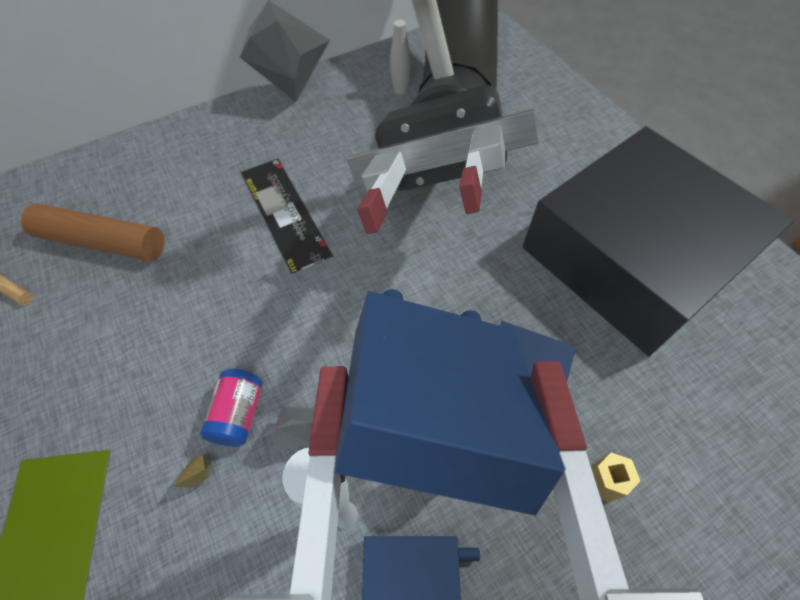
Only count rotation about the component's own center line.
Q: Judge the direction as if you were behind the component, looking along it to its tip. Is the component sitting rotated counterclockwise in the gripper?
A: No

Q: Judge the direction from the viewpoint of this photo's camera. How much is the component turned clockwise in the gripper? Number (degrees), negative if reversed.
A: +18

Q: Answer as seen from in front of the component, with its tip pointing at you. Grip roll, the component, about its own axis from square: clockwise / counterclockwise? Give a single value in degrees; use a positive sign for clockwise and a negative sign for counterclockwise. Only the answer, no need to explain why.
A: -18
